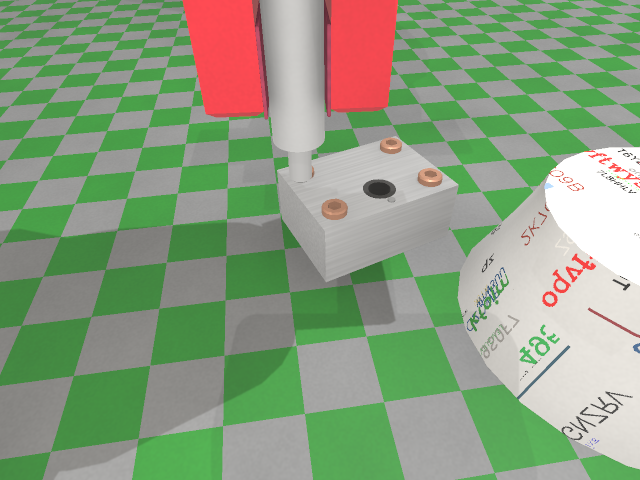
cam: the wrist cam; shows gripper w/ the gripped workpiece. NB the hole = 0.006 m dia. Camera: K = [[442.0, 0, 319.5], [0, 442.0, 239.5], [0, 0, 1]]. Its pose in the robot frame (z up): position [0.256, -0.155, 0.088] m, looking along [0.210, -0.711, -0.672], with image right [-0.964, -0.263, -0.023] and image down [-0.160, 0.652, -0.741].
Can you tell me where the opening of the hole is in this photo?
[379, 188]

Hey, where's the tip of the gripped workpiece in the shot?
[300, 178]

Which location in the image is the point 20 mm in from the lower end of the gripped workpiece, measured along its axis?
[296, 101]

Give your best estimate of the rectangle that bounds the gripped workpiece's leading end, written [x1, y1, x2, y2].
[293, 174, 308, 182]

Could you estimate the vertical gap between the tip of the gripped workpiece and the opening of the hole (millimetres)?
8.0 mm

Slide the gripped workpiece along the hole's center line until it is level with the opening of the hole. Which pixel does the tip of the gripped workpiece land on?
[302, 204]

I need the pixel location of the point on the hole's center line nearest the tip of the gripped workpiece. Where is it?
[381, 163]

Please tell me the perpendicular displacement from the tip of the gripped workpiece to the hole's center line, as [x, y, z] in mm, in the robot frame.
[-18.0, -11.3, 0.0]

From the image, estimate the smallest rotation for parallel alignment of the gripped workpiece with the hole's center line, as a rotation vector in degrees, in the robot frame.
[0, 1, 0]

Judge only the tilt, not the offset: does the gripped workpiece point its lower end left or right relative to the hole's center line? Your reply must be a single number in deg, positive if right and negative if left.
-1

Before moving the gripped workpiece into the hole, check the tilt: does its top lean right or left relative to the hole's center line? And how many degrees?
Right, 1 degree

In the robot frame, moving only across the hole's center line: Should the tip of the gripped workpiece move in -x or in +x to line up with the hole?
-x

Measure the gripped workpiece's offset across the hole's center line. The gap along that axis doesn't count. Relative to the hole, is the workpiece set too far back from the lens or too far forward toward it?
Too far forward toward the lens, 7.0 mm.

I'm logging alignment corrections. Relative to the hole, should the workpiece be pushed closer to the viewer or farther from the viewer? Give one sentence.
It should be pushed farther from the viewer.

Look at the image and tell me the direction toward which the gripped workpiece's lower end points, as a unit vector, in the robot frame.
[0.01, -0.01, -1.00]

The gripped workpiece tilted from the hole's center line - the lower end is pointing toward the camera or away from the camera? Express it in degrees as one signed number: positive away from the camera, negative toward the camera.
0

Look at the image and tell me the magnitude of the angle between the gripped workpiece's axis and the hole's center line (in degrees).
1 degree
